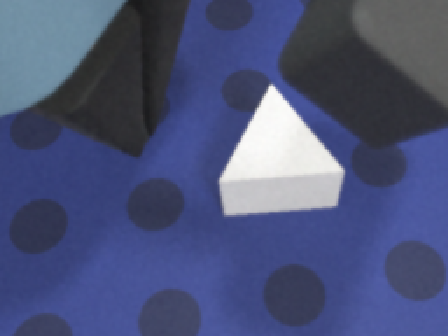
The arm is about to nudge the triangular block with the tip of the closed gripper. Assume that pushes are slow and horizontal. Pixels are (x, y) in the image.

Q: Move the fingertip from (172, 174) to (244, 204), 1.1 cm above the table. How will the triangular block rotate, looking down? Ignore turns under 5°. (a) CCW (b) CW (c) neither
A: a
